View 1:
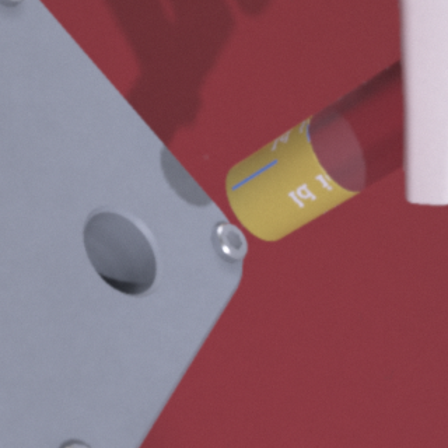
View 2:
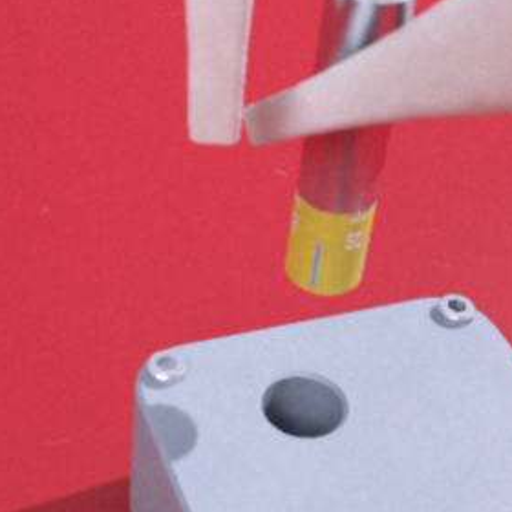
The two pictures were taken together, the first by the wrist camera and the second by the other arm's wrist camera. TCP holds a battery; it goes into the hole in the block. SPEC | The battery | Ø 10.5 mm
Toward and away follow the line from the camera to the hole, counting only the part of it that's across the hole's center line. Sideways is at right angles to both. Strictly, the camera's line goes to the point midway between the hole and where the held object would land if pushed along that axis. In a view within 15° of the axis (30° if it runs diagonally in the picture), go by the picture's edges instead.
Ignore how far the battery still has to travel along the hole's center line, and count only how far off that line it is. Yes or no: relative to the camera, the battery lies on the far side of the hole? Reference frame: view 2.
Yes
